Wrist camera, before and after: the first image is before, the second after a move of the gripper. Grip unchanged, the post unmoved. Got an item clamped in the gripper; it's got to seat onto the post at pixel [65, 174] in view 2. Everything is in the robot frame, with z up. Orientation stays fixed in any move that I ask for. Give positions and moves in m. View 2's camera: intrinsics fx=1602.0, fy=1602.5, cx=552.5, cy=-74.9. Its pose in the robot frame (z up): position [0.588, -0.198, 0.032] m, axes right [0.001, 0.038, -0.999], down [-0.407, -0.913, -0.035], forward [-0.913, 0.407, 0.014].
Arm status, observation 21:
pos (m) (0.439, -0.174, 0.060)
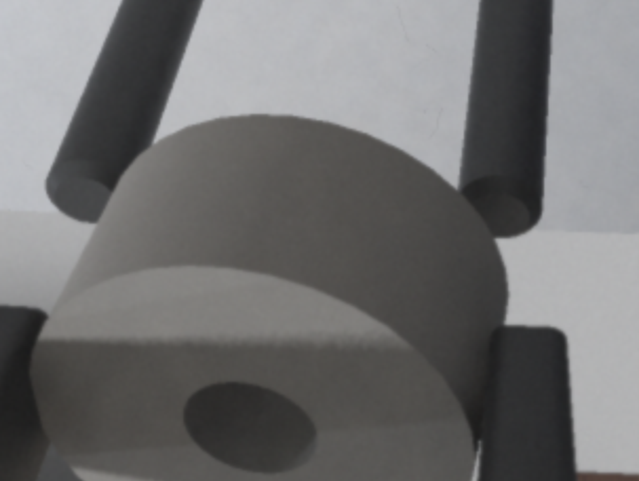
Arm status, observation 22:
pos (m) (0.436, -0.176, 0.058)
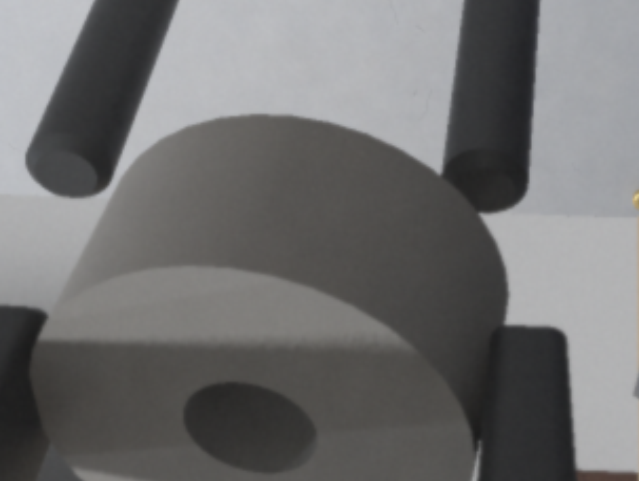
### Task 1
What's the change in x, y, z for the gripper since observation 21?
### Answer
(-0.003, -0.002, -0.002)

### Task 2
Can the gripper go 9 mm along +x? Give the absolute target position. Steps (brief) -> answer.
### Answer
Now at (0.436, -0.176, 0.058)
Move by (0.009, 0.000, 0.000)
x: 0.436 + 0.009 = 0.445
y: -0.176 + 0.000 = -0.176
z: 0.058 + 0.000 = 0.058
Final answer: (0.445, -0.176, 0.058)

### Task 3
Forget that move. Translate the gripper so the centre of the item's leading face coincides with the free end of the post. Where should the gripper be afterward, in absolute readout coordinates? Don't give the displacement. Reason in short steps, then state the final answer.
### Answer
Now at (0.436, -0.176, 0.058)
Move by (-0.003, 0.009, 0.026)
x: 0.436 - 0.003 = 0.433
y: -0.176 + 0.009 = -0.167
z: 0.058 + 0.026 = 0.084
Final answer: (0.433, -0.167, 0.084)
